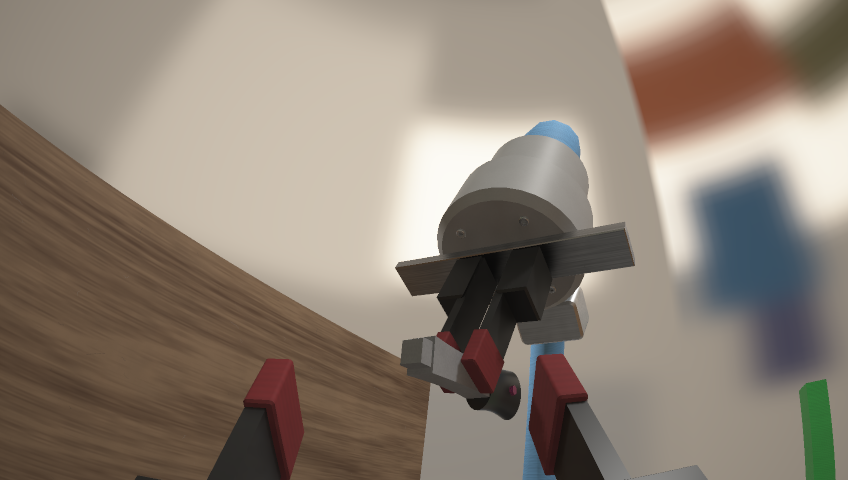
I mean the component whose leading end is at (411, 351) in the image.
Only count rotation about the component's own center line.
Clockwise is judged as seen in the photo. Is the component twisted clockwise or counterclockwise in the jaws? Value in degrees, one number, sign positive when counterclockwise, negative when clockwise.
4
